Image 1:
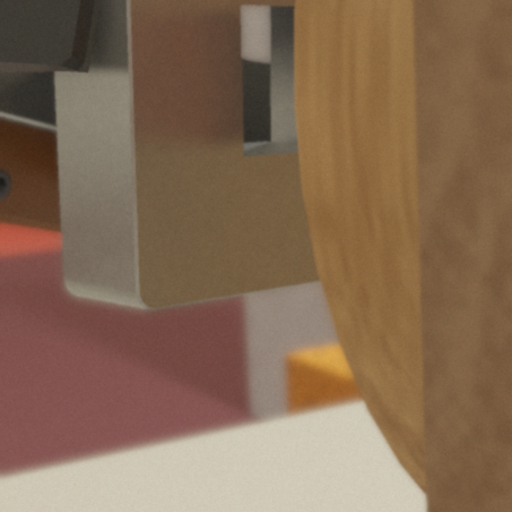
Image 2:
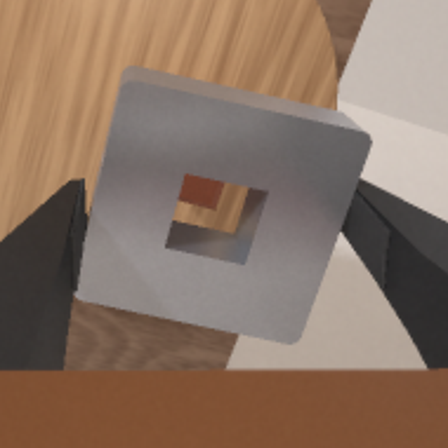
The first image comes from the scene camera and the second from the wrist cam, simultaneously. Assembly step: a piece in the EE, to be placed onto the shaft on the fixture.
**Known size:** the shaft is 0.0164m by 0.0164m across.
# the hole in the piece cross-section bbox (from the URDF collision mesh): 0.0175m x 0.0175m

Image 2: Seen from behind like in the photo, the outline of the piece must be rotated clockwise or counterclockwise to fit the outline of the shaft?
clockwise

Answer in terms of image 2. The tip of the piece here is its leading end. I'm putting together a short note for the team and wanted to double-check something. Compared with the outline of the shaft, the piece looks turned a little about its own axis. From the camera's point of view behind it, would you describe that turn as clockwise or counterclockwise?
Counterclockwise

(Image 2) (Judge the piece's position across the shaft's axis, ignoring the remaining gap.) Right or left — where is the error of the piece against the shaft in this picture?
Right

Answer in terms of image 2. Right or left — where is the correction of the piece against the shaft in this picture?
Left

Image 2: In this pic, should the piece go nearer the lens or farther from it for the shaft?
Nearer

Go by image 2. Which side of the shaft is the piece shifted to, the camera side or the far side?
The far side, 2 mm.

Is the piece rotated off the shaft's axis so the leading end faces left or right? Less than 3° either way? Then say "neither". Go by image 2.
neither

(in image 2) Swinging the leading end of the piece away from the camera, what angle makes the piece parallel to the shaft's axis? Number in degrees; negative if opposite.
0

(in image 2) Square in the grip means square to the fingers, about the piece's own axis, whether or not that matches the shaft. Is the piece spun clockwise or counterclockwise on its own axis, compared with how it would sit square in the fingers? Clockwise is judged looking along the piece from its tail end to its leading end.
clockwise
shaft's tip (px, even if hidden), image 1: x=351, y=79
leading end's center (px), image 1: x=295, y=80
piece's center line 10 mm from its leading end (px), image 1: x=238, y=76
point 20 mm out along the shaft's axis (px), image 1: x=235, y=71
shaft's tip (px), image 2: x=194, y=176
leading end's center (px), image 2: x=207, y=192
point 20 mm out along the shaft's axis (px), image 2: x=204, y=215
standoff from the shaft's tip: 0.7 cm
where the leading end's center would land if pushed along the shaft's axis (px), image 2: x=204, y=179
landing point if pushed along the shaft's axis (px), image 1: x=337, y=83
